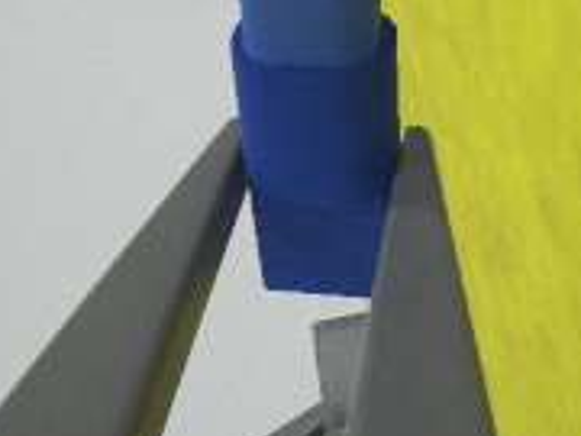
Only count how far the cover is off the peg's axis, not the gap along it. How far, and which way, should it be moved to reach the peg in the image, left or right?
2 mm right
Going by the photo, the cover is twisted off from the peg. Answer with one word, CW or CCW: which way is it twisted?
CW
